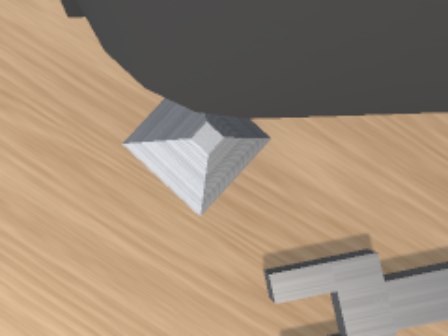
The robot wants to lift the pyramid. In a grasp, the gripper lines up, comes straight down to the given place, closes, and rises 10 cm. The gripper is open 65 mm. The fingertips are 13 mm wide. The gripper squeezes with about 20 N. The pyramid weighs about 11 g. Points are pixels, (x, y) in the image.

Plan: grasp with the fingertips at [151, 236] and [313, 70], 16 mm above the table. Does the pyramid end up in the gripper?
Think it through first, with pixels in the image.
Way in: clear.
The fingers overlap it by 12 mm from their tips.
Width at the pads: 16 mm
Once gripped, the pads press on it about 25° from head-on.
Weight: about 11 g
Center of mass: [199, 140], 5 mm horizontally from the middle of where it's gripped
The pads can hold that.
Answer: Yes
